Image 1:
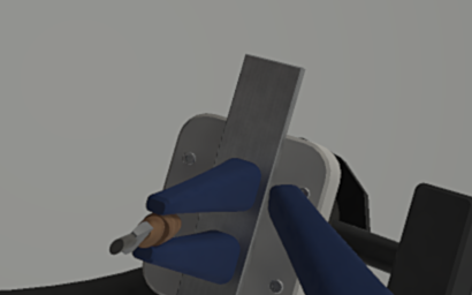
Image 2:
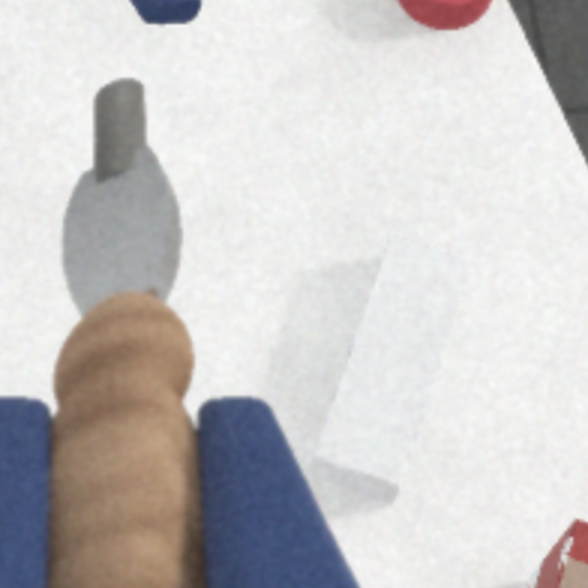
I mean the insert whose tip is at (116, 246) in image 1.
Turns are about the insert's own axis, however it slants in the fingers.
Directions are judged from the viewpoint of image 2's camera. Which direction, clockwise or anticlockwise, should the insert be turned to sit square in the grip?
clockwise
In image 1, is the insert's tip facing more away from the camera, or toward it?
toward
